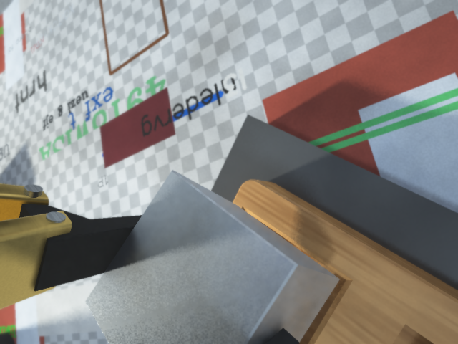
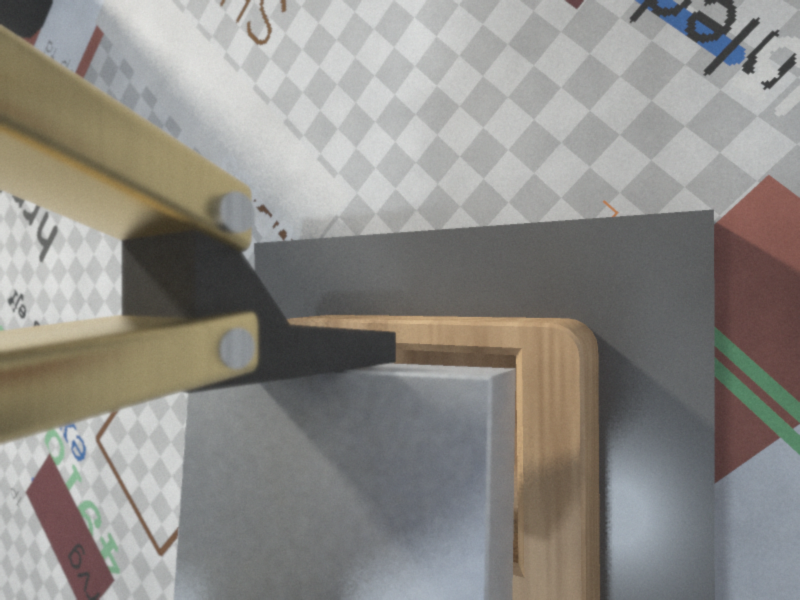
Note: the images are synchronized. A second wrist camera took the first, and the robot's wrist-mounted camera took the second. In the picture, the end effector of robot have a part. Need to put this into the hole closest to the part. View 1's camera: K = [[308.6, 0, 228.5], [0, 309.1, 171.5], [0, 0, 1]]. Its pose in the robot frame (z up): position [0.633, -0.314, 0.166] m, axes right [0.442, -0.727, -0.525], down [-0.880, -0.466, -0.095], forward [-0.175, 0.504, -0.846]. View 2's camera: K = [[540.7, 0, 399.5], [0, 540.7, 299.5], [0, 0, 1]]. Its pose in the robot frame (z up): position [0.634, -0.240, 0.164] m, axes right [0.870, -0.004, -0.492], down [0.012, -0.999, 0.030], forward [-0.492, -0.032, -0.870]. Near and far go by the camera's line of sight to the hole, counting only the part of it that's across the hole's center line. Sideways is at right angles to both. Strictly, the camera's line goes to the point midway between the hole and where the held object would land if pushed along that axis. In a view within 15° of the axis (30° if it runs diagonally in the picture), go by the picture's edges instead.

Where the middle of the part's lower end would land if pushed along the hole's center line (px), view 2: (439, 451)
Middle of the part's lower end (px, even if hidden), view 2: (401, 475)
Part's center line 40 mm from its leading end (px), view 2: (325, 533)
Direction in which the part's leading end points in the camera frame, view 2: [0.28, 0.10, 0.95]
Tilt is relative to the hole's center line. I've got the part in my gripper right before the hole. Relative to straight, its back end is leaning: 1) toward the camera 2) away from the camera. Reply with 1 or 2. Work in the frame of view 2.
1
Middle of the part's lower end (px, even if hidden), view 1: (246, 292)
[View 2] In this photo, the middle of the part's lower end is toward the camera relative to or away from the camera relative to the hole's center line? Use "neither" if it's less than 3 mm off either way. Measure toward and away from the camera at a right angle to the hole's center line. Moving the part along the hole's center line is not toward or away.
Toward
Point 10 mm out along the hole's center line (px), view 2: (400, 459)
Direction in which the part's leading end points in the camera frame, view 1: [0.50, 0.35, 0.79]
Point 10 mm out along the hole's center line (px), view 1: (251, 298)
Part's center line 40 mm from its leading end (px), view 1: (177, 286)
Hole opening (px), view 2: (420, 448)
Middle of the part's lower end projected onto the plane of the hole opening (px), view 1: (268, 281)
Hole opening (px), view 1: (262, 292)
